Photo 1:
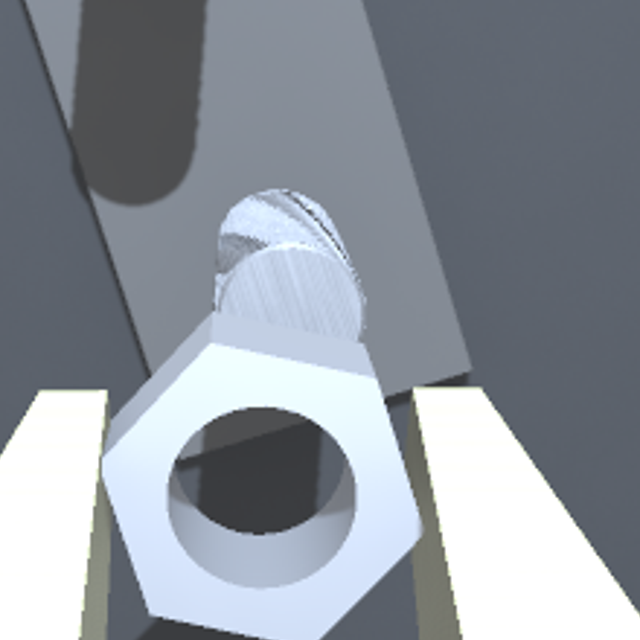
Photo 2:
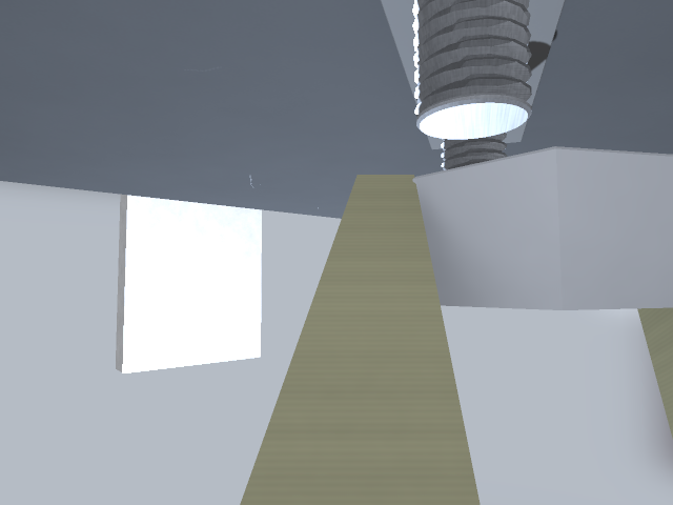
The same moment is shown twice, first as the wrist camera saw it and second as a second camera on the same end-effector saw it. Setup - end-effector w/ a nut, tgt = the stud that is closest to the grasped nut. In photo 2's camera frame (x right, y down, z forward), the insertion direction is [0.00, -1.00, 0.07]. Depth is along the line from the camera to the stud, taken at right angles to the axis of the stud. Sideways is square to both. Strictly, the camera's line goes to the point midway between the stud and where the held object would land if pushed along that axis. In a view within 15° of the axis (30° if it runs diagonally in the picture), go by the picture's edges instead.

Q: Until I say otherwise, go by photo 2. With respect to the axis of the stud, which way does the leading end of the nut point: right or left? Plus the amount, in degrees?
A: 0°
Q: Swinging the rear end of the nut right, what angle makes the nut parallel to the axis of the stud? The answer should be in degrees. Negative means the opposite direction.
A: 0
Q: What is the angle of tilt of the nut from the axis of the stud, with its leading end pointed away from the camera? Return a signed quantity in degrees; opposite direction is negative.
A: 0
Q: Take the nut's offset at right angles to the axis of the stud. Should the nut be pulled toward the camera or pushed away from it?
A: pushed
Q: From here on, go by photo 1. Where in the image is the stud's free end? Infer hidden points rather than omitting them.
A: (291, 317)
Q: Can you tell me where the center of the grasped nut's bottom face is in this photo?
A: (259, 452)
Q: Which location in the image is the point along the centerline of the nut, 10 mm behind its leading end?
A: (260, 485)
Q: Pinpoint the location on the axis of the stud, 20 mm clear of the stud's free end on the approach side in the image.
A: (300, 364)
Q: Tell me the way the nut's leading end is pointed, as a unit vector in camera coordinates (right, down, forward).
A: [0.02, -0.17, 0.98]
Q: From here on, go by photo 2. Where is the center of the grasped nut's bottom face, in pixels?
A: (534, 182)
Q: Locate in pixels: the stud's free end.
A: (472, 123)
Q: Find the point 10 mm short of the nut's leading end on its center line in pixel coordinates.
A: (537, 270)
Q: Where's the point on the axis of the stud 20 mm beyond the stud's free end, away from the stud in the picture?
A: (475, 266)
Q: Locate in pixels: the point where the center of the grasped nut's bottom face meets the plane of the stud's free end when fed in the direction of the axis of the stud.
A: (531, 89)
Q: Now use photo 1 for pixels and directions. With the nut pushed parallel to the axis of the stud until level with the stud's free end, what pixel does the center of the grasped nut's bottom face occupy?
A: (257, 421)
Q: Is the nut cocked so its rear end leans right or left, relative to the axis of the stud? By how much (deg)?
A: 0°
